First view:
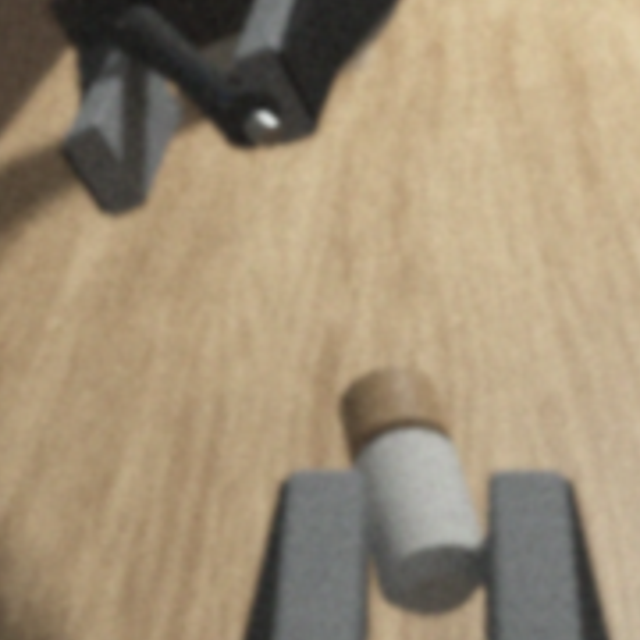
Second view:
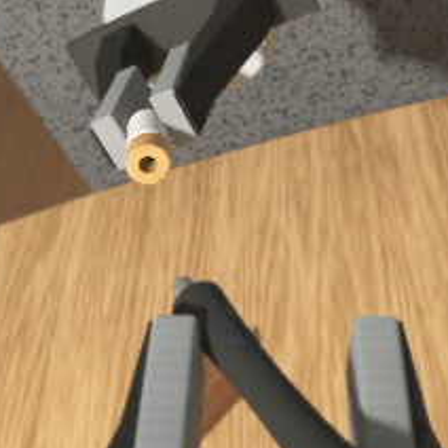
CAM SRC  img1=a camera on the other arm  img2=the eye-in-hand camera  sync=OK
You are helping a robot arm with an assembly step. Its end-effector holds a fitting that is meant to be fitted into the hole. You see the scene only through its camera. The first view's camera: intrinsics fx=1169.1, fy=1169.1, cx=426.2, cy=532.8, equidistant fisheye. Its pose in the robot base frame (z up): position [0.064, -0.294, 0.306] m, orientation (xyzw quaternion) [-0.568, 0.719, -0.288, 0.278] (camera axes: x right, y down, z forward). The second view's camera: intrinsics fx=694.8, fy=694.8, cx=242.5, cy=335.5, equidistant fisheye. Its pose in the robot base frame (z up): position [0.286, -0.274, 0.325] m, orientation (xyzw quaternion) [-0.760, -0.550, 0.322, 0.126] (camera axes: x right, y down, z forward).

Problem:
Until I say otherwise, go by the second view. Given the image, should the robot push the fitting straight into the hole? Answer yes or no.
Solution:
No. Swing the fitting's back end 21° to the left and 2° further from the camera, pivoting on its tip. Shift the fitting 5.2 mm to the left and 2.4 mm further from the camera. Then guide it straight in.
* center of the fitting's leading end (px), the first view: (271, 136)
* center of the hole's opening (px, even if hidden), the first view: (386, 399)
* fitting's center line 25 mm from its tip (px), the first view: (198, 79)
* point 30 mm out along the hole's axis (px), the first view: (339, 220)
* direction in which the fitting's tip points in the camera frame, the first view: [0.53, 0.60, -0.61]
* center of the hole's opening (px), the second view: (148, 165)
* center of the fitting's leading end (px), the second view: (181, 285)
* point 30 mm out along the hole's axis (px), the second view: (149, 235)
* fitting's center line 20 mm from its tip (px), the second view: (238, 355)
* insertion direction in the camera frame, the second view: [-0.12, -0.64, 0.76]
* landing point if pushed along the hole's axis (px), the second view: (171, 154)
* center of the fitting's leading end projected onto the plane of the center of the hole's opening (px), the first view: (329, 409)

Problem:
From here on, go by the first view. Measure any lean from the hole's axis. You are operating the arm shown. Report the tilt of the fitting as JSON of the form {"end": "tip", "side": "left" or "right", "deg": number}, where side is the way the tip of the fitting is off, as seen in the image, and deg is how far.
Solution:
{"end": "tip", "side": "right", "deg": 20}

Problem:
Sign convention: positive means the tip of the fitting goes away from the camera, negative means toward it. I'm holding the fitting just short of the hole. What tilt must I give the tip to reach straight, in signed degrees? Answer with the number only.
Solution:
5
